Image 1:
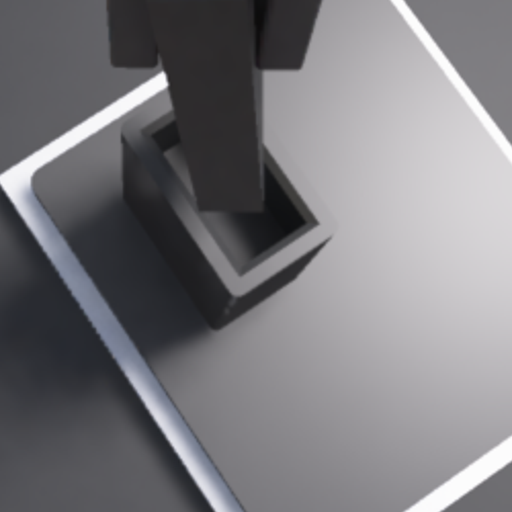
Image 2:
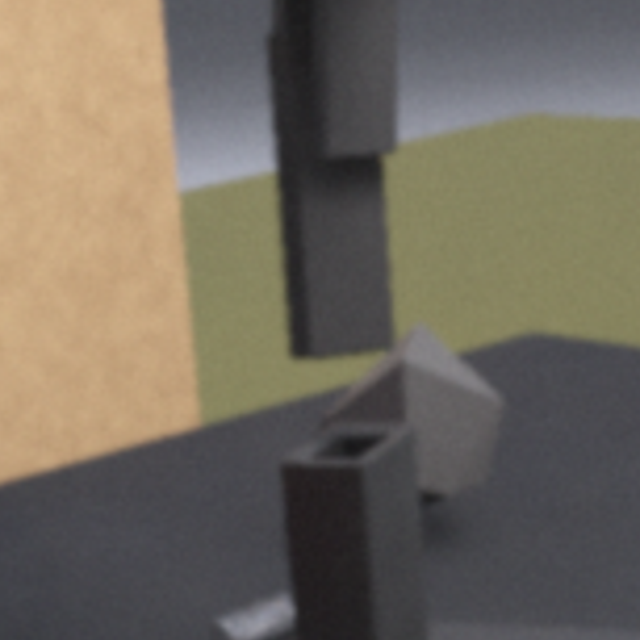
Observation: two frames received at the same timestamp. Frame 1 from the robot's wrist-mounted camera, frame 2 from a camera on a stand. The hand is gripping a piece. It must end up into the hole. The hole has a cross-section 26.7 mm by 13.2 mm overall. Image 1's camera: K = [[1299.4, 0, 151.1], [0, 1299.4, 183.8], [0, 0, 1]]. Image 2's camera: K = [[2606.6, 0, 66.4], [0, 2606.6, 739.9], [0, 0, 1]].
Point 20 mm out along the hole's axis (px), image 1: [239, 147]
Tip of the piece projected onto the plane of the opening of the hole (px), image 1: [222, 170]
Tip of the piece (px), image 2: [342, 355]
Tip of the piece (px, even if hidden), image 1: [231, 139]
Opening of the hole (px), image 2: [348, 443]
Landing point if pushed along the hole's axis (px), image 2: [349, 441]
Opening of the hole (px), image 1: [229, 177]
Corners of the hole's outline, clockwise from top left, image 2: [300, 458], [342, 428], [394, 428], [354, 459]
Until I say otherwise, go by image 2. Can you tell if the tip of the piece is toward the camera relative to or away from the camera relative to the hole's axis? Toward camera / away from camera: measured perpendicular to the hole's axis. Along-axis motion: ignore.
Away
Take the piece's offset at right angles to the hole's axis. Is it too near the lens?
No
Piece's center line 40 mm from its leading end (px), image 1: [216, 29]
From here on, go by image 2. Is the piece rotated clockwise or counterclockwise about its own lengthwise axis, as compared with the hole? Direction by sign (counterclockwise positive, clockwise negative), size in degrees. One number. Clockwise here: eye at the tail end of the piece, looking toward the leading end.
-35
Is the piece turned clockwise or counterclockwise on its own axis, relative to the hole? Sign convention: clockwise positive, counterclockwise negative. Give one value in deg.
35
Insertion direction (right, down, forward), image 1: [-0.02, 0.21, 0.98]
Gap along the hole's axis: 20.3 mm
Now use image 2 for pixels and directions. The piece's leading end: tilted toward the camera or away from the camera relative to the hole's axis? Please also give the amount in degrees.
Toward, 9°
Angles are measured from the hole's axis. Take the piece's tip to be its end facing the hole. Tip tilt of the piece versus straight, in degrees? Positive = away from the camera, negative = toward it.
-9°
